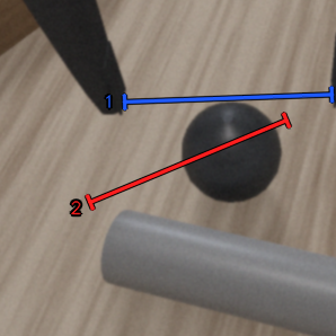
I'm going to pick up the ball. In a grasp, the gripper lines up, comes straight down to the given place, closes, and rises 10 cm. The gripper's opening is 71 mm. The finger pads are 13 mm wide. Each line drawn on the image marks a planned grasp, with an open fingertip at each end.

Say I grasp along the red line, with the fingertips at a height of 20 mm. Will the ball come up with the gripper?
Yes
